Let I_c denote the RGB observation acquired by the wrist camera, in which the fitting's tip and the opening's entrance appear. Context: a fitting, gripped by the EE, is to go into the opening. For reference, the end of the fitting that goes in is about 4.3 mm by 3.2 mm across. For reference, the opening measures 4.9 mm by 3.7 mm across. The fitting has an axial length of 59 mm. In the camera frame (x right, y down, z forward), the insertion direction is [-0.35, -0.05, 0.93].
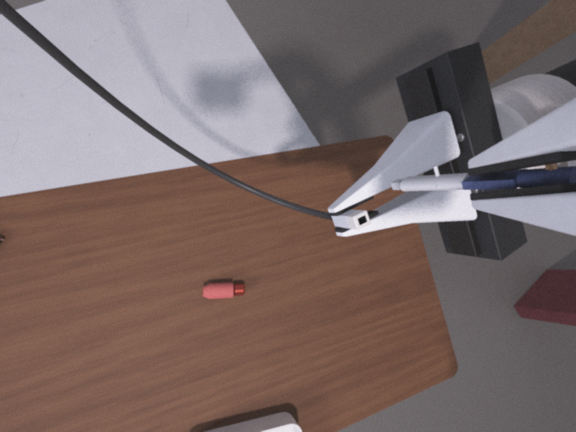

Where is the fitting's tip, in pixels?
[394, 184]
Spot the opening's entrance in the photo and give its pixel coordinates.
[362, 220]
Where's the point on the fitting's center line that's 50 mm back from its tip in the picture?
[534, 178]
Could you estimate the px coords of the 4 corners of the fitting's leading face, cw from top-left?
[390, 183], [397, 178], [399, 185], [392, 190]
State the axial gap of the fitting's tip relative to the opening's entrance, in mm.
30 mm
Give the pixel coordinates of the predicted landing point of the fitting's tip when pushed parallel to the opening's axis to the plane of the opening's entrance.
[355, 186]
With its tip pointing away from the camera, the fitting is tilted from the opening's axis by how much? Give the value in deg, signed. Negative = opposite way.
-10
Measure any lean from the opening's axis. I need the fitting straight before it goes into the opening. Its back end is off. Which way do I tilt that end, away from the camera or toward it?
Toward the camera.
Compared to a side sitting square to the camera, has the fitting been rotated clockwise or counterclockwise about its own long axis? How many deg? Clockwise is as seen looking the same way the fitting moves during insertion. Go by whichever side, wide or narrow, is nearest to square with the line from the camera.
Hard to tell from this view: probably between 3° counterclockwise and 36° counterclockwise. A closer look or another angle would help.
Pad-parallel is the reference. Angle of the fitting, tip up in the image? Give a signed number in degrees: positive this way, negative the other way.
5
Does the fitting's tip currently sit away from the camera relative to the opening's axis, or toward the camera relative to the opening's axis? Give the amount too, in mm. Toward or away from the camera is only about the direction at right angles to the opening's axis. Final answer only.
Toward, 5 mm
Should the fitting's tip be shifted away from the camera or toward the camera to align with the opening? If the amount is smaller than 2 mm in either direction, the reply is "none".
Away
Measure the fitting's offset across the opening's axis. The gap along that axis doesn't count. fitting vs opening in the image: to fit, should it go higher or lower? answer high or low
low
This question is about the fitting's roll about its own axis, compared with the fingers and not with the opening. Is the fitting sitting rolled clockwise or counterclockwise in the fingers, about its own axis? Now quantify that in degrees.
Hard to tell from this view: probably between 8° counterclockwise and 40° counterclockwise. I'd look again from closer, or from another side.
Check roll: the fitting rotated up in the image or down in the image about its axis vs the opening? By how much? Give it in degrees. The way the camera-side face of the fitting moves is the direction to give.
Can't tell exactly from this view: probably between 24° up and 9° down. A closer look or another angle would help.
